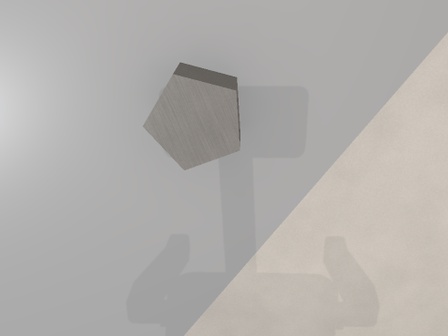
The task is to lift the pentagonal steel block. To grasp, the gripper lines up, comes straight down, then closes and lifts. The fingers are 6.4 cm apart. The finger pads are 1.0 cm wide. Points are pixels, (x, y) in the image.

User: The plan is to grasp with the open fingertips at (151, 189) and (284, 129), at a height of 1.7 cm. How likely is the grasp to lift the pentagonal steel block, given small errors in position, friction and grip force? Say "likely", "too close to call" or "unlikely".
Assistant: too close to call
